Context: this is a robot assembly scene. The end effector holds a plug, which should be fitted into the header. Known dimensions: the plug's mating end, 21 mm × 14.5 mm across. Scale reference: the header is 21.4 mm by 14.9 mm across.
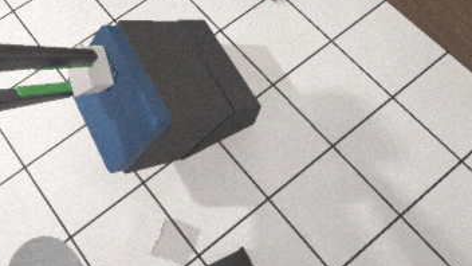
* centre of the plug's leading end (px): (100, 69)
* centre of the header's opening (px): (105, 69)
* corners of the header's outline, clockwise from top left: (103, 44), (120, 76), (107, 93), (91, 62)
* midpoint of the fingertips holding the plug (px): (83, 74)
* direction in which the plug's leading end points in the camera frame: [0.70, -0.08, 0.71]
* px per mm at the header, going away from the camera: 1.1
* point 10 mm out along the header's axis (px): (90, 70)
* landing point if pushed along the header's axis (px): (115, 68)
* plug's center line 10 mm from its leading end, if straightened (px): (84, 70)
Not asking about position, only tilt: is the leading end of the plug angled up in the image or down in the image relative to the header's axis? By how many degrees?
down, 1°
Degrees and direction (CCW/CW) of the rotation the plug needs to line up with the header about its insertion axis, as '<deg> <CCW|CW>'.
18 CCW
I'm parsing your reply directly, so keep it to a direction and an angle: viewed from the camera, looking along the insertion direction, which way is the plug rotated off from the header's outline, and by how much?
clockwise 18°
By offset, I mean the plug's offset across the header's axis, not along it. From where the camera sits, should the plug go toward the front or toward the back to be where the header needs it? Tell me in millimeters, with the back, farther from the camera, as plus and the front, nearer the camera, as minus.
+8.9 mm
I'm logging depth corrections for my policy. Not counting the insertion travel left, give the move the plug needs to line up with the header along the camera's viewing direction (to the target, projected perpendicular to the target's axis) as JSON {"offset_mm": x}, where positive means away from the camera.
{"offset_mm": 8.9}
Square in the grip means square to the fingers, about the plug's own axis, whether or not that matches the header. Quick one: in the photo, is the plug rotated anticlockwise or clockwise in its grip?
It's rotated clockwise in its grip.
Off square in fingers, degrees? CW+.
+18°
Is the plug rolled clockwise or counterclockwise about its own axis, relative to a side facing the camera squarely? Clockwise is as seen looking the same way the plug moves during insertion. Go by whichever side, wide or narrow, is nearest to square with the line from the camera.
counterclockwise
